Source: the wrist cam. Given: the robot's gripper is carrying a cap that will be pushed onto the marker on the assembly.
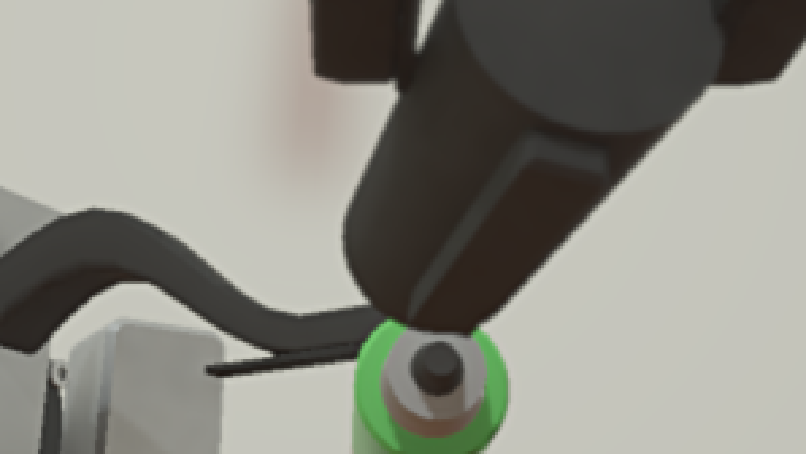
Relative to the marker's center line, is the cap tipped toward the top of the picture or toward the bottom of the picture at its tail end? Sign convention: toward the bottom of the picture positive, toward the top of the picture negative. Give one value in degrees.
-2
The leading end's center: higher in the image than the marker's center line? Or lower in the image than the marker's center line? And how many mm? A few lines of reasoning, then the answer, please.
Leading end at [432, 244], marker at [440, 357]
Gap along the axis ≈ 22.6 mm
Pushed straight on, it lands at [417, 316]
Its miss has a component of 41.5 px toward the top of the picture
Scale that way ≈ 9.99 px/mm
Offset = 41.5 / 9.99 = 4.2 mm
So: 4.2 mm higher
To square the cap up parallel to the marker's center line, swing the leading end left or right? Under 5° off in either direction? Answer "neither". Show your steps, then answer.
Leading end at [432, 244]
30 mm back along its center line: [545, 75]
If it were straight, that would be at [466, 87]
The difference has a component of 81.0 px right
At about 16.29 px/mm, that's 81.0 / 16.29 = 5.0 mm
Its tail end leans asin(5.0 / 30) = 10° that way, so its leading end points left
So: Right
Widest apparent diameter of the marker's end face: 35 px
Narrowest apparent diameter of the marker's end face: 33 px
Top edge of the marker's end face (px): [439, 340]
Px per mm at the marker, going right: 10.1
